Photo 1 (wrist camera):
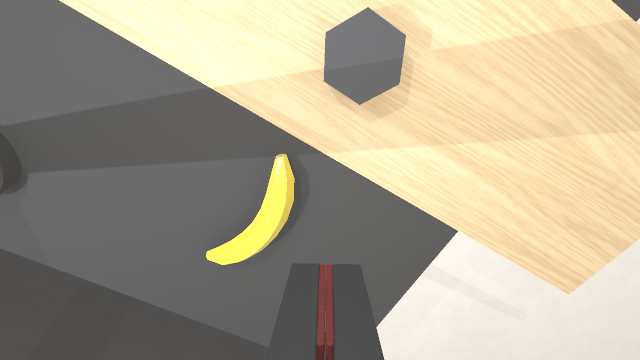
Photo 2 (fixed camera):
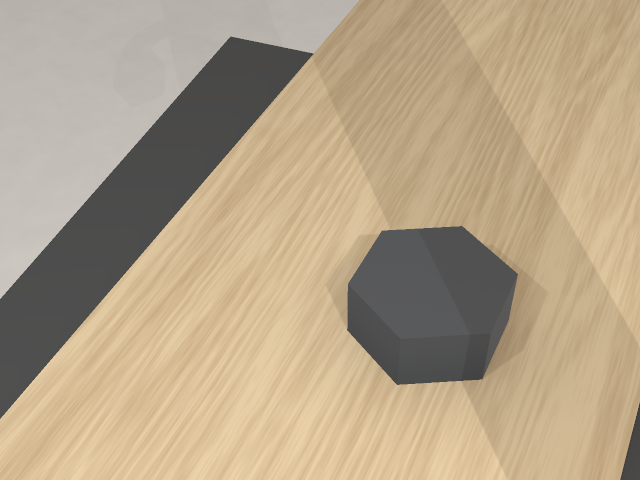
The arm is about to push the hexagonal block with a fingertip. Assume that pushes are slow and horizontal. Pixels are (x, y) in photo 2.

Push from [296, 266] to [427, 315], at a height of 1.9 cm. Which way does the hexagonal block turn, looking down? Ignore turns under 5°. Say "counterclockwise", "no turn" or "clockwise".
counterclockwise
